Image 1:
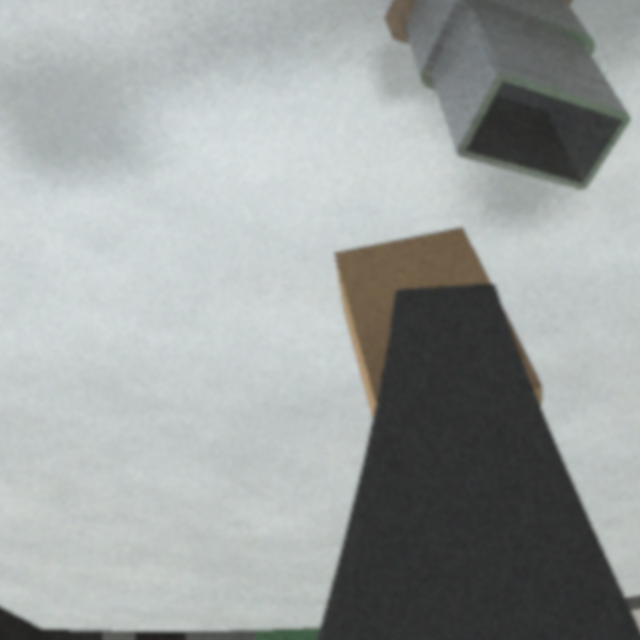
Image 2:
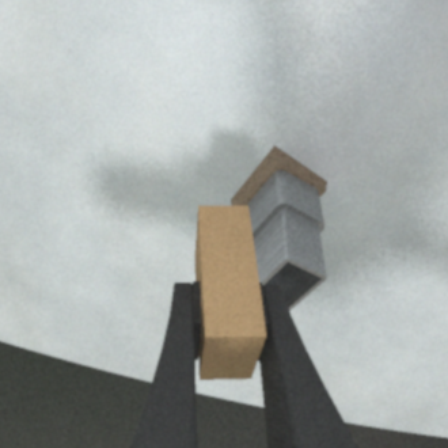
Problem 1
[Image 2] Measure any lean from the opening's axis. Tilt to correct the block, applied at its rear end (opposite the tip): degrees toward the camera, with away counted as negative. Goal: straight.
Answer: 6°
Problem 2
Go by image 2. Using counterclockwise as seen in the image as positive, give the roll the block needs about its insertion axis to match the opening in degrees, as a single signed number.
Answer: -26
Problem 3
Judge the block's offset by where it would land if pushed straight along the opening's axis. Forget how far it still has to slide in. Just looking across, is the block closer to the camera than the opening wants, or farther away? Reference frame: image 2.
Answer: closer
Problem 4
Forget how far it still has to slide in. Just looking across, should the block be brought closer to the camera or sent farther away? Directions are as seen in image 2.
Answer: farther away
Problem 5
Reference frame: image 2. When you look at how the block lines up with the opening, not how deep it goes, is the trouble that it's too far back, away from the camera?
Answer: No
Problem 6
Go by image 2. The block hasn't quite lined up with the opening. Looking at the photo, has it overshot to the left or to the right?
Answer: It has overshot to the left.
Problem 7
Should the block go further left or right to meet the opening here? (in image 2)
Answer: right
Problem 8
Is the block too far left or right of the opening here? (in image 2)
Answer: left
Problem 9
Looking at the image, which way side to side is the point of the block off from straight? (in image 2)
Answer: Left
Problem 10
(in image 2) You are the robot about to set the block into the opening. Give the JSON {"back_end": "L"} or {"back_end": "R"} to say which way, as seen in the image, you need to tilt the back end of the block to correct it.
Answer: {"back_end": "L"}
